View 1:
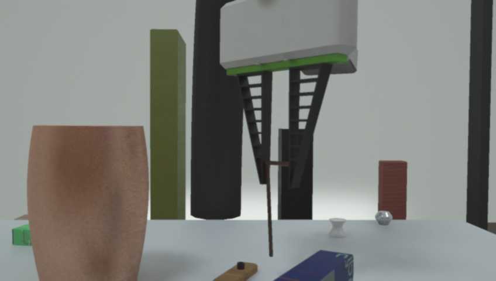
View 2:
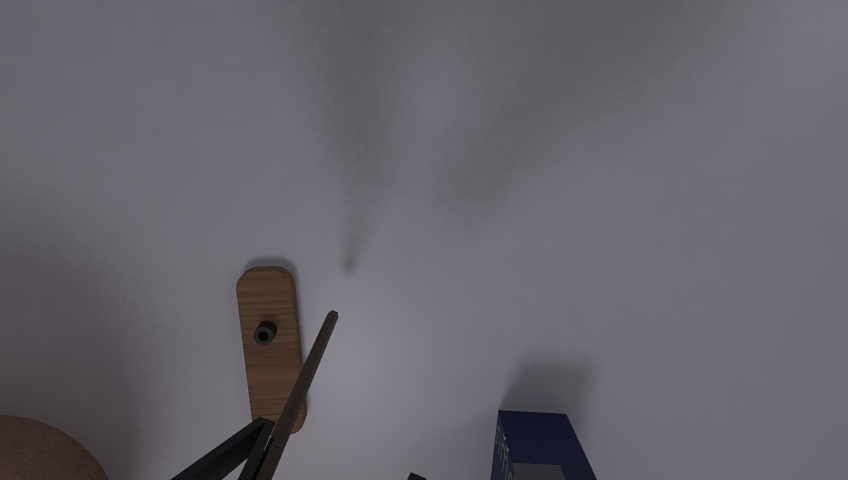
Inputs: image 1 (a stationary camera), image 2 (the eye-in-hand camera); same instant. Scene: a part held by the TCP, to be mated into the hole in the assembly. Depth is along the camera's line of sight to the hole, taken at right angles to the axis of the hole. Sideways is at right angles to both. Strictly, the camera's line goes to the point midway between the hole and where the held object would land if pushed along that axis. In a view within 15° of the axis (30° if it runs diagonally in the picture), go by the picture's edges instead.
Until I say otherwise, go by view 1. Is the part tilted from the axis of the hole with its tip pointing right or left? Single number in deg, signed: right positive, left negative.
3

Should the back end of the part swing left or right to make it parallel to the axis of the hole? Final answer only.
Right

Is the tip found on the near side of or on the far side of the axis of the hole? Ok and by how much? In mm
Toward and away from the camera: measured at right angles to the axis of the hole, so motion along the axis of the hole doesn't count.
0.9 mm to the near side

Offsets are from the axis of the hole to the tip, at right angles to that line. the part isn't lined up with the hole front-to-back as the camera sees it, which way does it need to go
back, away from the camera

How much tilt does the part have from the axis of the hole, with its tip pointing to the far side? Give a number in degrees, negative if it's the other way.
1

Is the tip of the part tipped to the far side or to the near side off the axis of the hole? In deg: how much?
1° to the far side

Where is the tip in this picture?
(271, 256)

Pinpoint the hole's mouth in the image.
(240, 262)

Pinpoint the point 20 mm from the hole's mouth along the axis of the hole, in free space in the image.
(240, 240)

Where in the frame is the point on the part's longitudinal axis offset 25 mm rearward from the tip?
(270, 228)

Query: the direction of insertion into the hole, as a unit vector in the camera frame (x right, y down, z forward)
[-0.01, 1.00, 0.03]

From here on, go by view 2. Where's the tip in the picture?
(333, 314)

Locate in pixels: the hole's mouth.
(263, 336)

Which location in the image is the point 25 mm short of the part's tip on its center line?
(317, 351)

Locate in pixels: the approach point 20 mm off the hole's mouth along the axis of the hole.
(245, 363)

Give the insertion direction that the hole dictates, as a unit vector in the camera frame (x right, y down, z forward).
[-0.01, -0.25, 0.97]

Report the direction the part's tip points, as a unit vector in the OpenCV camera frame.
[0.03, -0.29, 0.96]

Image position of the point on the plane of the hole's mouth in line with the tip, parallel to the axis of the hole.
(336, 307)

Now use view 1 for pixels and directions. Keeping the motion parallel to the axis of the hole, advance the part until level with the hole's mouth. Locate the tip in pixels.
(271, 263)

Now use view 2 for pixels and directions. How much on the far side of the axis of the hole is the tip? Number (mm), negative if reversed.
-20.8

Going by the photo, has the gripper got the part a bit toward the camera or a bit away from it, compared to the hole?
A bit toward the camera, 20.8 mm.
